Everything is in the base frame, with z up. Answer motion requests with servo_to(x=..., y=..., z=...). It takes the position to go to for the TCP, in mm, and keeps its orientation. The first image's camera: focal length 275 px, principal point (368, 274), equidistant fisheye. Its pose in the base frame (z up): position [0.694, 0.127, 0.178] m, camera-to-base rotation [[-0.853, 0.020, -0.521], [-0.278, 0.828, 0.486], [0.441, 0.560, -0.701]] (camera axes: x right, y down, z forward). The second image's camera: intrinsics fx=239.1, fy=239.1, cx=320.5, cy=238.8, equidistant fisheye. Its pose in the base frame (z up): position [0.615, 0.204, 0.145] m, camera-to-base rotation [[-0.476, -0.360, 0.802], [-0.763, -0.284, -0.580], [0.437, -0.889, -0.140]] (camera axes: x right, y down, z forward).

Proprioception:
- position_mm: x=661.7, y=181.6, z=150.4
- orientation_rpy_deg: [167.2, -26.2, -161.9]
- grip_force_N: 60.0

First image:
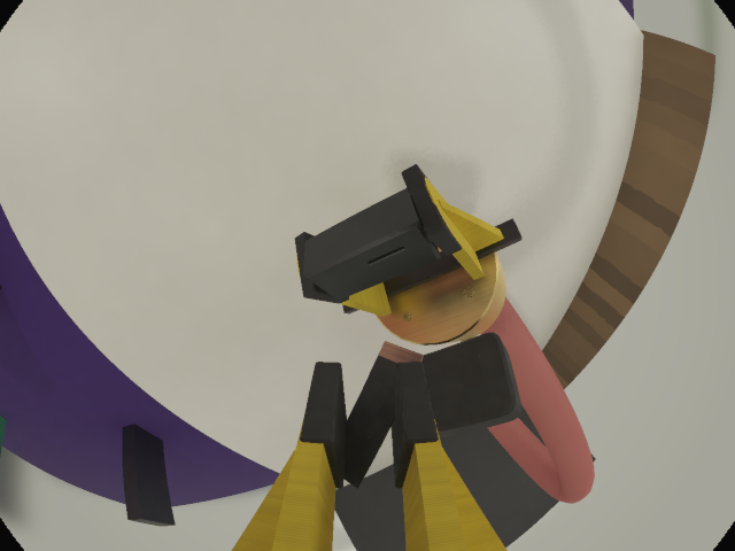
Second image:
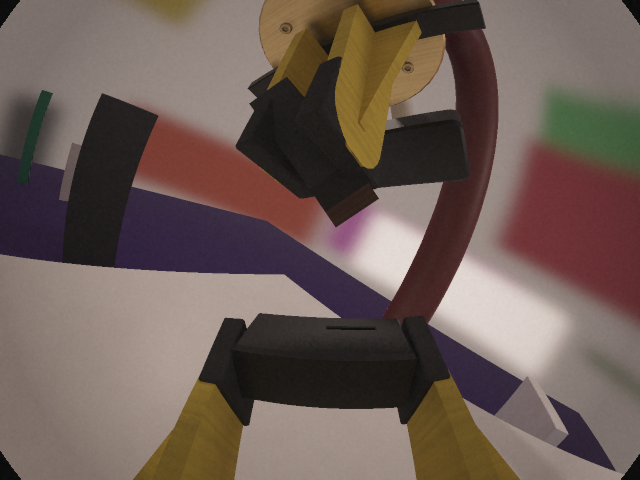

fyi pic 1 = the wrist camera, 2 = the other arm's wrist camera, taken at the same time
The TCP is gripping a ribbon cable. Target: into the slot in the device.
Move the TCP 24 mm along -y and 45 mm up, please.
servo_to(x=661.7, y=157.6, z=195.4)

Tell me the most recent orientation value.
[167.2, -26.2, -161.9]

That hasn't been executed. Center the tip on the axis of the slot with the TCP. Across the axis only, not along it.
servo_to(x=663.1, y=180.7, z=150.4)
